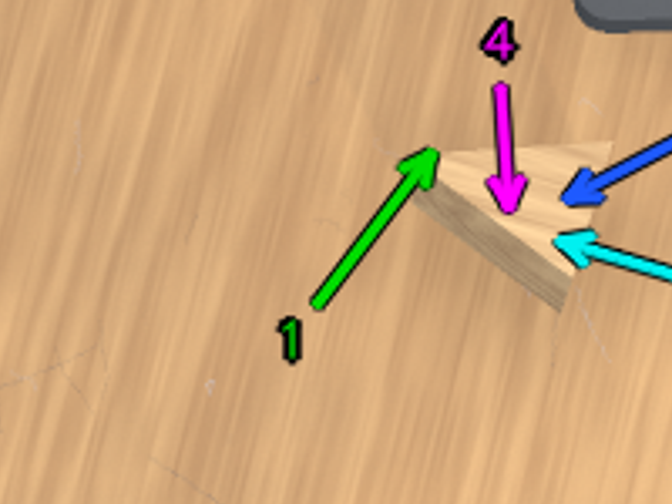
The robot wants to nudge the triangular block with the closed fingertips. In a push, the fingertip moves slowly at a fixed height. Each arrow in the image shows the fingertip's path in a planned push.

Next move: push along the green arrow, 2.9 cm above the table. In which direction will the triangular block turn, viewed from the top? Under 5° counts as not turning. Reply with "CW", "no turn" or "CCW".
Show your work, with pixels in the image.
The push goes from (317, 303) to (430, 154).
In the image, it goes mostly up.
The center of mass is at (526, 214). Projected to the push's height, it's at (528, 205).
The push's line passes left of the center of mass.
Pushing up, left of the center of mass, turns it clockwise.
Answer: CW
